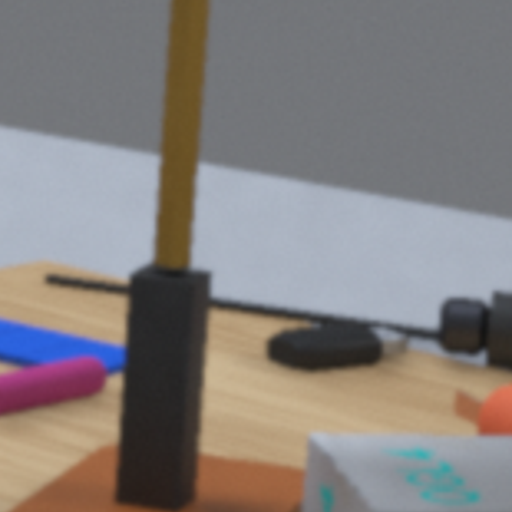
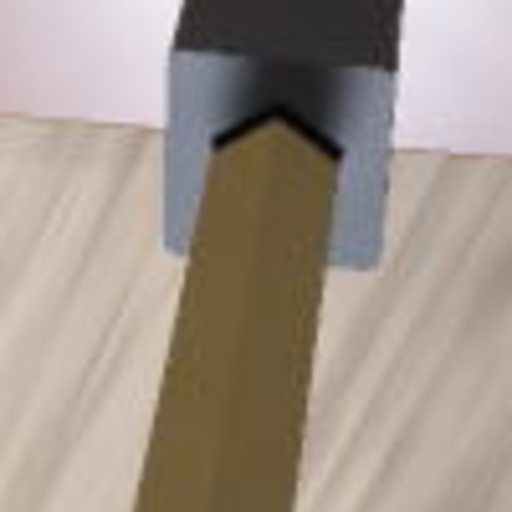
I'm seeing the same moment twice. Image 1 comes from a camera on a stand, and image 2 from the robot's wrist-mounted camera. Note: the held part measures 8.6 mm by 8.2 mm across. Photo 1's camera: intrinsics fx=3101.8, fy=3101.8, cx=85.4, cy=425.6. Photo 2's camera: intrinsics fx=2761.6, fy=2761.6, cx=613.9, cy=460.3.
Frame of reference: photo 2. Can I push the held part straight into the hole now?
Yes. It's lined up and straight, so slide it straight in.
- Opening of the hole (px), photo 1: (170, 273)
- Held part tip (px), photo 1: (171, 264)
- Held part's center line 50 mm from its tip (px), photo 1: (187, 42)
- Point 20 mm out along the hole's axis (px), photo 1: (176, 185)
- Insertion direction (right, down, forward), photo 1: [-0.06, 0.96, 0.26]
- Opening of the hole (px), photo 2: (276, 164)
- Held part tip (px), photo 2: (274, 178)
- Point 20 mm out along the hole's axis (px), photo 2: (252, 318)
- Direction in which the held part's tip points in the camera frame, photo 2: [-0.02, -0.56, 0.83]
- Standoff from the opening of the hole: 2 mm
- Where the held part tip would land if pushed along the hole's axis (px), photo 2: (276, 164)
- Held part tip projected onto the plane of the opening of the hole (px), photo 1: (170, 273)
